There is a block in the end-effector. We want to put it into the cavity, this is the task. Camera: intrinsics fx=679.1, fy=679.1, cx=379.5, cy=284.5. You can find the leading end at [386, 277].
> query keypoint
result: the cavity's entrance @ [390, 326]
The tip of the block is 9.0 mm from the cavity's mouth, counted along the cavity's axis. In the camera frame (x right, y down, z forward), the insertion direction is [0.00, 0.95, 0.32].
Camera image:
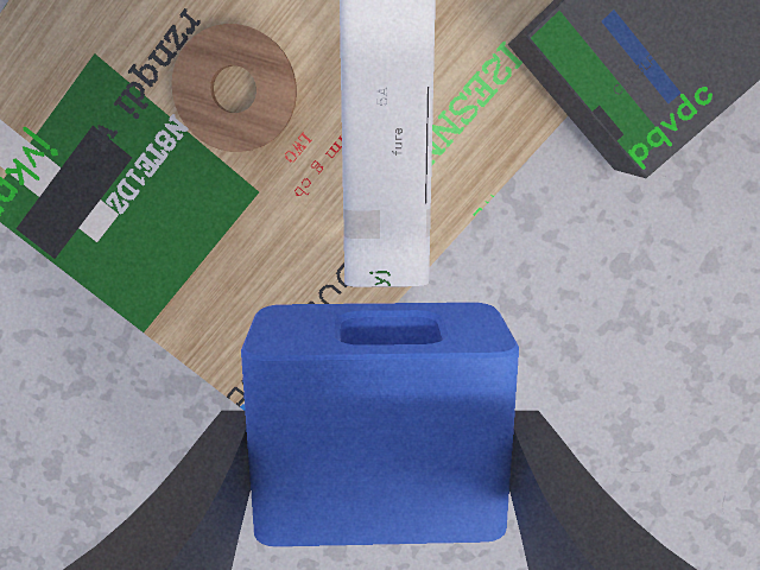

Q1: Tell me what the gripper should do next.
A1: It's lined up and straight, so guide it straight in.

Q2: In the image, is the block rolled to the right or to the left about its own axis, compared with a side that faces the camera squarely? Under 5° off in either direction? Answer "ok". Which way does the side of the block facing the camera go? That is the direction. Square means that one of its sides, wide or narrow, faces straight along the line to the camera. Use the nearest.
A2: ok
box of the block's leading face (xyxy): [344, 267, 430, 287]
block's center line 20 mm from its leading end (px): [386, 161]
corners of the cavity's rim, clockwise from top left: [341, 312], [435, 311], [444, 341], [339, 343]
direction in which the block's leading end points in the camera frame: [0.00, 0.95, 0.31]
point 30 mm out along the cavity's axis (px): [390, 156]
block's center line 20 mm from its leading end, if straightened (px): [386, 161]
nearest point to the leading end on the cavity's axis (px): [390, 278]
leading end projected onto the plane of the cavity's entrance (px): [385, 325]
